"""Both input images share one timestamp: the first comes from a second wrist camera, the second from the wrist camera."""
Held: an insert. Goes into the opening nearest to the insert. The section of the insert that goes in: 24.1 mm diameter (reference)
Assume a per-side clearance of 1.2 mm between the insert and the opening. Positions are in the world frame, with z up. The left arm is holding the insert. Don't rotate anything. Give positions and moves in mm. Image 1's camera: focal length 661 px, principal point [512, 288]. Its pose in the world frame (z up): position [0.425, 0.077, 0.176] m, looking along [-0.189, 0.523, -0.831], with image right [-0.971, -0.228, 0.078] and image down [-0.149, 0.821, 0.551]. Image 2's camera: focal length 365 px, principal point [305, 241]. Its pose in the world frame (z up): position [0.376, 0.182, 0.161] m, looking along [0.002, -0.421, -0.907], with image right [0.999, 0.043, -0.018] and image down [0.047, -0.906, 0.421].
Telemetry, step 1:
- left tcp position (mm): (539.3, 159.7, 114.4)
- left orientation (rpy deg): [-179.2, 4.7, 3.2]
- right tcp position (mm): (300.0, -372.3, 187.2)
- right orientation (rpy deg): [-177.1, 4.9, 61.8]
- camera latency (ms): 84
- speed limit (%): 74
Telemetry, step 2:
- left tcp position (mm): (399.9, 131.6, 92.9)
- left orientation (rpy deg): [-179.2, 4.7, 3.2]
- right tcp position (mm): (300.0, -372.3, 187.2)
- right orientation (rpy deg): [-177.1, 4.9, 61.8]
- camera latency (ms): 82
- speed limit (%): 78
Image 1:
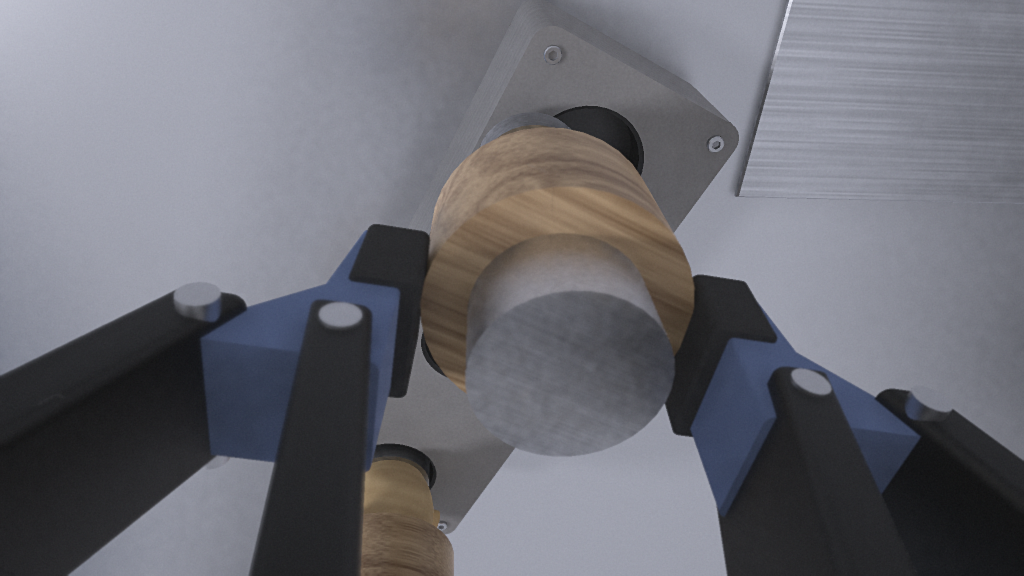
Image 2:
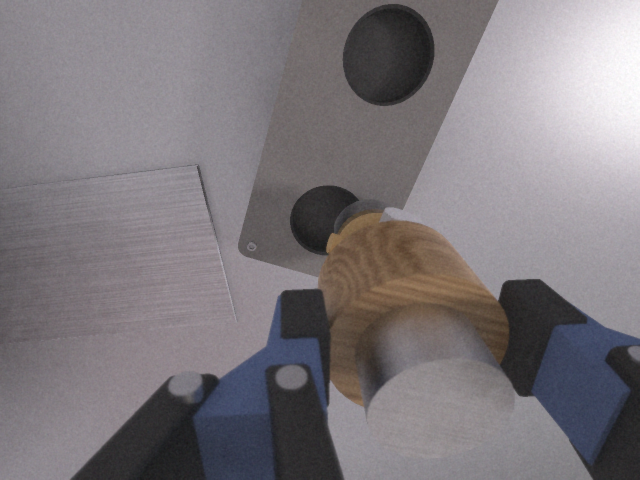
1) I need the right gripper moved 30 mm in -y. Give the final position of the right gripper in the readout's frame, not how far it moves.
(300.0, -402.3, 187.2)
